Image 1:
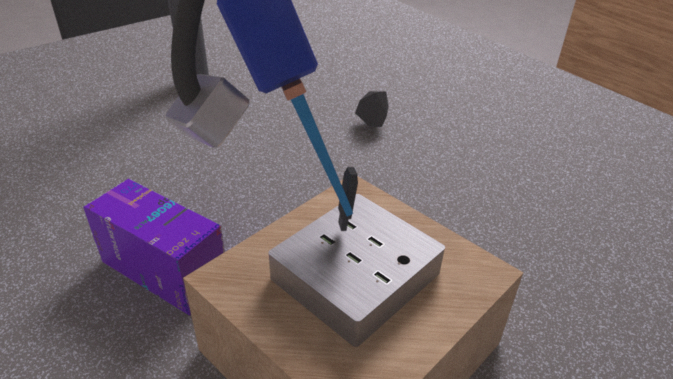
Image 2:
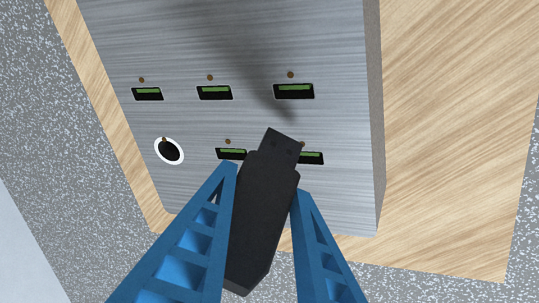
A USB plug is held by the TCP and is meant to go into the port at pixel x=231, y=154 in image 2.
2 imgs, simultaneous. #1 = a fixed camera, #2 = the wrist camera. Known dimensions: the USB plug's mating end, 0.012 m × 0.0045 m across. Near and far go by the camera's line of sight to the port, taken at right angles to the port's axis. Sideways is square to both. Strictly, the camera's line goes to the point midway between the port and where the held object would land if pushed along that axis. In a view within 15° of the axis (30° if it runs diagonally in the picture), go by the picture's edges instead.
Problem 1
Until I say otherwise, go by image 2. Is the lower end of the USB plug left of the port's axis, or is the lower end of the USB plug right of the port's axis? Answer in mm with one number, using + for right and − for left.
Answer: +12
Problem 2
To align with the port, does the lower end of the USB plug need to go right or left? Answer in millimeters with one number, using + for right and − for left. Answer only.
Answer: -12
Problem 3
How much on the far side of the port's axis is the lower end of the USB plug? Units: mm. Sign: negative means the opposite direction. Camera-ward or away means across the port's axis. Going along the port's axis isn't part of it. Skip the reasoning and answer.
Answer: -24
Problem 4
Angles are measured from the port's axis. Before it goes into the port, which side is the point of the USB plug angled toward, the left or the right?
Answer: It's angled toward the left.
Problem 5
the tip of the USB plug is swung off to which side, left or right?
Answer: left
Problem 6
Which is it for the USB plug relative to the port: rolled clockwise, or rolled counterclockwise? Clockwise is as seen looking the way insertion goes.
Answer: clockwise
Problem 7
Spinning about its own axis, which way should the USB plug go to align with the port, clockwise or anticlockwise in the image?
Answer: It should go anticlockwise.
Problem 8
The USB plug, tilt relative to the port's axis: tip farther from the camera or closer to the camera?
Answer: closer
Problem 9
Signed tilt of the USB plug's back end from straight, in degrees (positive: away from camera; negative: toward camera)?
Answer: +8°
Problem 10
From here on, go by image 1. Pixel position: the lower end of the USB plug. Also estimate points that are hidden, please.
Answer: x=342, y=226
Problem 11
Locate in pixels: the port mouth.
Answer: x=375, y=241
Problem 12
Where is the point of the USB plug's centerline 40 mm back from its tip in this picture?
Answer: x=350, y=181
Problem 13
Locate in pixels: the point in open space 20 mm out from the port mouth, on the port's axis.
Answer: x=377, y=221
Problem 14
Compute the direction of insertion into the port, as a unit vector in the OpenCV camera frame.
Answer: [-0.02, 0.78, 0.62]
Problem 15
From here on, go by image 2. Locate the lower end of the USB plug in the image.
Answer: x=283, y=139
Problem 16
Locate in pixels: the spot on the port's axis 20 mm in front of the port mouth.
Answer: x=206, y=189
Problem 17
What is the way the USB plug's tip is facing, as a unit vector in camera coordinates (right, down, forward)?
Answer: [0.30, -0.70, 0.64]
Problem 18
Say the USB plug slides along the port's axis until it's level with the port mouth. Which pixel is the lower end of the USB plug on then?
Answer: x=290, y=127
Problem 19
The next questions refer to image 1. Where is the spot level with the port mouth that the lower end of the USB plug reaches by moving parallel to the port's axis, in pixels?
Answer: x=341, y=233
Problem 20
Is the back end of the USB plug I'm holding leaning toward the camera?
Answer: No.
